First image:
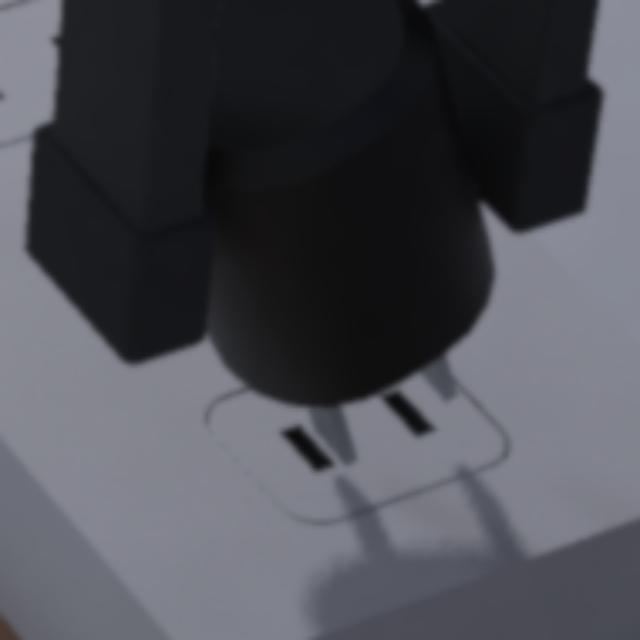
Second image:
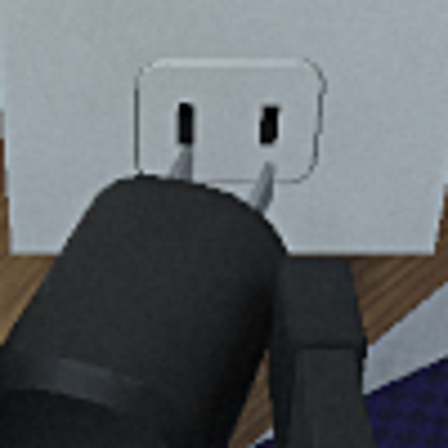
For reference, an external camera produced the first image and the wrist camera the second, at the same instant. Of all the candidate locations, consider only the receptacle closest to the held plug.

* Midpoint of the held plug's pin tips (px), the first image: (386, 415)
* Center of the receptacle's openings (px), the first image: (358, 430)
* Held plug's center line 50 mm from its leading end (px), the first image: (297, 116)
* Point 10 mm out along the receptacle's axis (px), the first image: (367, 359)
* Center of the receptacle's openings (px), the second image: (227, 125)
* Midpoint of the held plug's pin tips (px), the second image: (229, 169)
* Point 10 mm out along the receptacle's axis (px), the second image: (232, 161)
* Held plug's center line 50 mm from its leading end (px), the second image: (112, 401)
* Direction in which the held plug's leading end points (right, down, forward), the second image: [0.34, -0.60, 0.73]
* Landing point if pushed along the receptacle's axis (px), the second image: (227, 149)
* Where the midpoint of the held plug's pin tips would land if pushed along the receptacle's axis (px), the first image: (381, 455)

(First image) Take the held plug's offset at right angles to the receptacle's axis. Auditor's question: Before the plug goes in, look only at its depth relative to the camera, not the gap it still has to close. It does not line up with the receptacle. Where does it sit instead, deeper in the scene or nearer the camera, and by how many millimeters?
Nearer the camera, 3 mm

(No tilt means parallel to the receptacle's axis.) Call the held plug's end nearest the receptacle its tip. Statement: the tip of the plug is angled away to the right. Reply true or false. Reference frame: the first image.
true

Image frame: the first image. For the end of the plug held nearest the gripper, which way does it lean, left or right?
left

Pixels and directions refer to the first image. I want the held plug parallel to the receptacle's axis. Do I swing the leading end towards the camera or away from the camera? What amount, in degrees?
Towards, 14°

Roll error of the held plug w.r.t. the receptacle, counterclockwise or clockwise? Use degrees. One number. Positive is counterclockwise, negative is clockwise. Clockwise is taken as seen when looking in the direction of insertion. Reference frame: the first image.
0
